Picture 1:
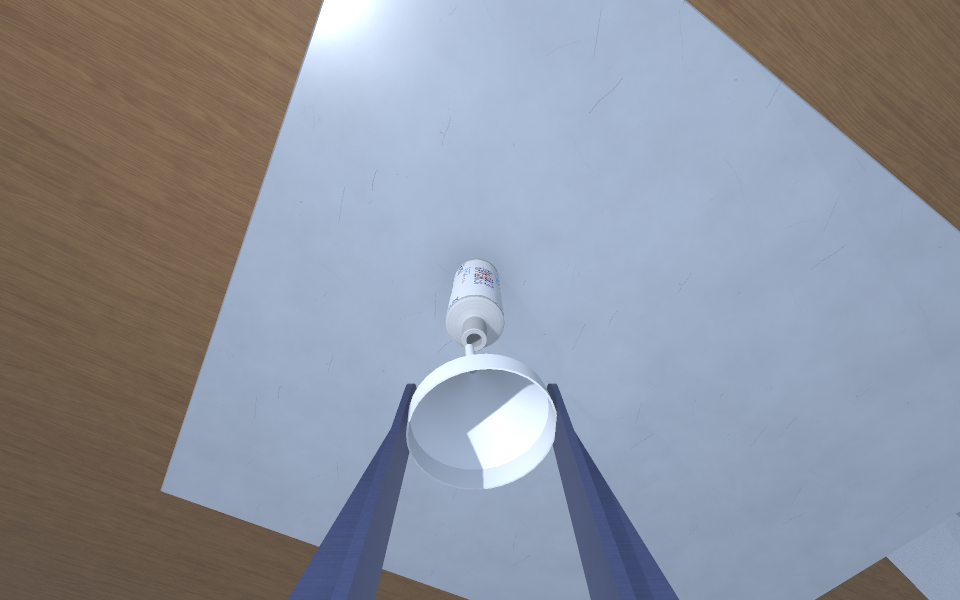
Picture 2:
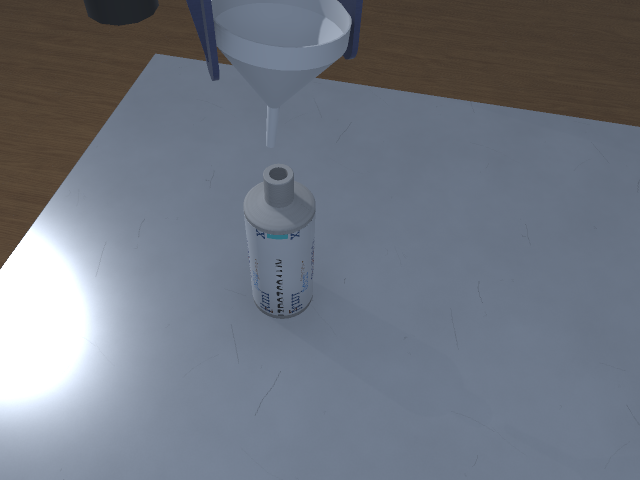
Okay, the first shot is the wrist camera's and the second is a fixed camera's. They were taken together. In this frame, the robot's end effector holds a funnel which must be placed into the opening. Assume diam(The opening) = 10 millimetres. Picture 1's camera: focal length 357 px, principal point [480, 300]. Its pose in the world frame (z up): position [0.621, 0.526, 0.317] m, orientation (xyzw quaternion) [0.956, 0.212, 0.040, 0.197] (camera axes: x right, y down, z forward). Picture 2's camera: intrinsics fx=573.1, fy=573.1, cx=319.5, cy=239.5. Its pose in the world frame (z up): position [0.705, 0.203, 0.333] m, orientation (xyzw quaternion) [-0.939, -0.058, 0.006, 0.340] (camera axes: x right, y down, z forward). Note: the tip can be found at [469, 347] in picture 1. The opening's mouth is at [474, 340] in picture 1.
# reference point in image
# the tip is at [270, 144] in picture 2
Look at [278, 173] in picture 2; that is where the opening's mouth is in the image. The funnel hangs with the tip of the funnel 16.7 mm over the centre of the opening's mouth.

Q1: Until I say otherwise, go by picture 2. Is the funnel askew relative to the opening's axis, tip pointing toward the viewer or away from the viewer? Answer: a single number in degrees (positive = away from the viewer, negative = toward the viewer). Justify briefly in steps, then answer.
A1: If it were straight, the funnel would be seen about 49° from end-on
It's seen about 53° from end-on
Its tail end leans 53 - 49 = 4° away from the viewer, so its tip points toward the viewer
Final answer: -4
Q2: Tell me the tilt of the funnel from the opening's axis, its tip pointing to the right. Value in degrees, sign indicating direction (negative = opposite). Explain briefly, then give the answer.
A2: Tip at [270, 144]
50 mm back along its center line: [277, 55]
If it were straight, that would be at [266, 59]
The difference has a component of 11.3 px to the right
At about 2.23 px/mm, that's 11.3 / 2.23 = 5.1 mm
Its tail end leans asin(5.1 / 50) = 6° that way, so its tip points to the left
Final answer: -6
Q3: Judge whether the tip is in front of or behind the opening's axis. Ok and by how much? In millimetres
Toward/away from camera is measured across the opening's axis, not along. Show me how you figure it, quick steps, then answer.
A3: Picture 2: tip at [270, 144], opening at [278, 173]
Picture 1: tip at [469, 347], opening at [474, 340]
Let g be the gap along the axis, d the offset away from picture 2's camera, and s the offset to the right in picture 2
s ≈ -3.5 mm
In picture 2 it looks 14.8 mm out along the axis: 0.72 g + 0.69 d + 0.01 s = 14.8
In picture 1 it looks 4.3 mm out along the axis: 0.49 g - 0.85 d + 0.17 s = 4.3
Solving: g = 16.8 mm, d = 3.9 mm
Final answer: 3.9 mm behind
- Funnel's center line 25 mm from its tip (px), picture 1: [473, 370]
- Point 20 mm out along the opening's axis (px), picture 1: [473, 357]
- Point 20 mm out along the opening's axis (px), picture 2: [277, 144]
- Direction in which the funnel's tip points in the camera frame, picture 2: [-0.13, 0.68, 0.72]
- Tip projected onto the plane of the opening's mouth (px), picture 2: [271, 168]
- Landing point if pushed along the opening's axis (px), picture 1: [470, 333]
